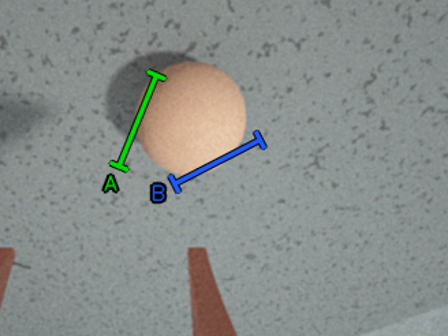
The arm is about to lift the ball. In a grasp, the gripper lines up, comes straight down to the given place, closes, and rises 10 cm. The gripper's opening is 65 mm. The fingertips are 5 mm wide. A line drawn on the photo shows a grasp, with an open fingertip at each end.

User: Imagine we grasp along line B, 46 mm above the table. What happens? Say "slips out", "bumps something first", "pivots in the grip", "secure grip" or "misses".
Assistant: slips out
